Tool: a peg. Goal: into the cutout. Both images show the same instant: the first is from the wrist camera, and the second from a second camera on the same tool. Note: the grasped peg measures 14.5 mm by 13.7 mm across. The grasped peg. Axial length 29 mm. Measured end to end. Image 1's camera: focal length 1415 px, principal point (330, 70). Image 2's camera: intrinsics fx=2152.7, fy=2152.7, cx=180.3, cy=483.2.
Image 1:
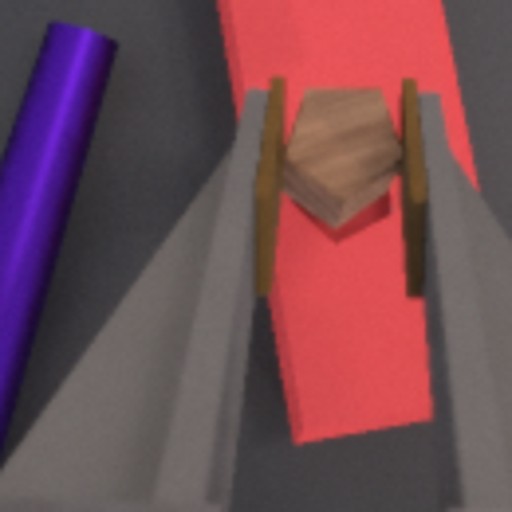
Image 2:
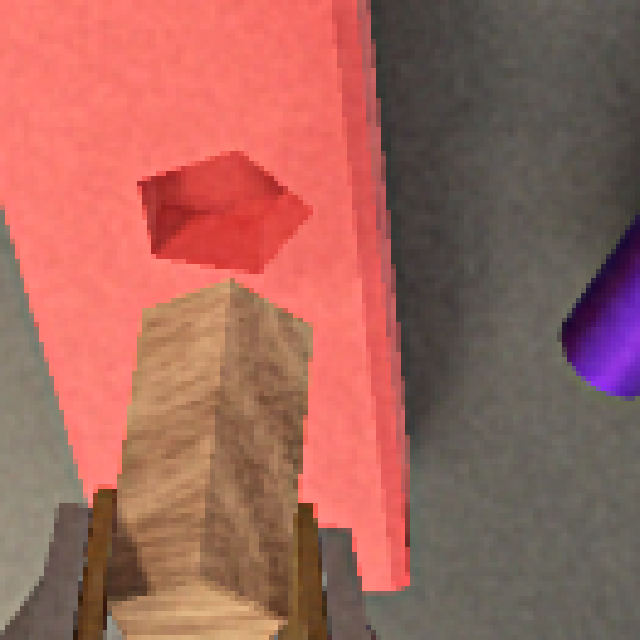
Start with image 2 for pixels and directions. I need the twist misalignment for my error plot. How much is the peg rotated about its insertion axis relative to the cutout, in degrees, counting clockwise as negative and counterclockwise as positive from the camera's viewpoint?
8°
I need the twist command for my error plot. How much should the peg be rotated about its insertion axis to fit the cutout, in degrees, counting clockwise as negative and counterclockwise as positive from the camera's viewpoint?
-8°
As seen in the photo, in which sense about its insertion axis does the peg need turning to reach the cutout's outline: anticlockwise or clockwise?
clockwise
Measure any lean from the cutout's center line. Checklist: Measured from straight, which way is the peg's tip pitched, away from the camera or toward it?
The tip is pitched 4° toward the camera.
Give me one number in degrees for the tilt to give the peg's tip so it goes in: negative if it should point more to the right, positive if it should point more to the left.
+2°
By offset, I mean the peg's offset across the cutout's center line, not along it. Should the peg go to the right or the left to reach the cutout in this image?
The left
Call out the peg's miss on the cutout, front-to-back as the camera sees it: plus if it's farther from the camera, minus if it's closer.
+1 mm
